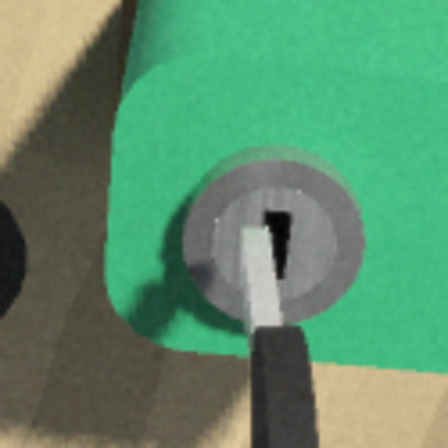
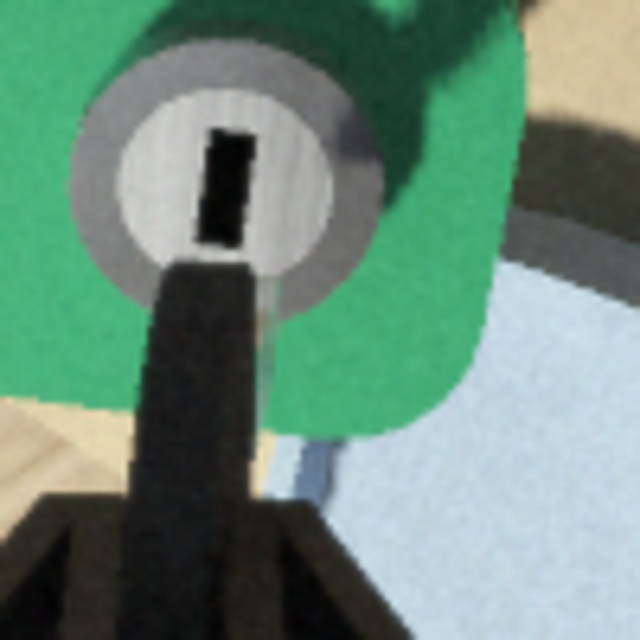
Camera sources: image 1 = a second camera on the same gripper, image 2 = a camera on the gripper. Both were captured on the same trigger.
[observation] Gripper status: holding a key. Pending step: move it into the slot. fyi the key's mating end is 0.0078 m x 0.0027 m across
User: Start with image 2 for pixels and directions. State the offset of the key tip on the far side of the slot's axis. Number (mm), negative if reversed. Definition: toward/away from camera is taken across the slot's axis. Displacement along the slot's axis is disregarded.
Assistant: 3.8
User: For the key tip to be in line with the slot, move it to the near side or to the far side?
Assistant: near side
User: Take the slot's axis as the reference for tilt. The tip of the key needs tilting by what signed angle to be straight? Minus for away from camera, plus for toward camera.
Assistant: +7°
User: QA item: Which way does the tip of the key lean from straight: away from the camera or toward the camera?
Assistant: The tip leans 7° away from the camera.
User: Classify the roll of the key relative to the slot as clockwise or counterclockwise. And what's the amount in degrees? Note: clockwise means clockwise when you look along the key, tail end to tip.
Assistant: counterclockwise, 6°
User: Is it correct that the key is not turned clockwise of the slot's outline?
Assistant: Yes
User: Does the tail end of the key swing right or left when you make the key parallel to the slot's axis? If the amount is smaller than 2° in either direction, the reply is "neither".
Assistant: right
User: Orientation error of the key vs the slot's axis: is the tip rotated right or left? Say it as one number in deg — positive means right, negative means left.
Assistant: 3
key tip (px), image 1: (253, 244)
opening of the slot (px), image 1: (274, 245)
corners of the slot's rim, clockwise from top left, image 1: (264, 209), (292, 212), (284, 279), (256, 277)
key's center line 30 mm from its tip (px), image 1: (274, 422)
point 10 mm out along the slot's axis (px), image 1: (276, 285)
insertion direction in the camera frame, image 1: [-0.06, -0.52, 0.85]
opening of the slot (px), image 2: (225, 189)
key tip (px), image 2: (257, 301)
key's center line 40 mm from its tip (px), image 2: (190, 555)
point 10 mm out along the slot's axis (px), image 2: (218, 252)
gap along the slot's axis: 8.4 mm
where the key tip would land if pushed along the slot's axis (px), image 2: (261, 247)
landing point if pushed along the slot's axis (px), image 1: (252, 211)
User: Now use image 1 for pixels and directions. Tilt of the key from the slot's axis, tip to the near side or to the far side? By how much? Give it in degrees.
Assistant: near side, 7°
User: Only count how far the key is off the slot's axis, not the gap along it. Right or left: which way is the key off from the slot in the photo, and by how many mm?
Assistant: Left, 2.3 mm
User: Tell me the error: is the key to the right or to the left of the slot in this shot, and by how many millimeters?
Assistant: To the left, 2.3 millimeters
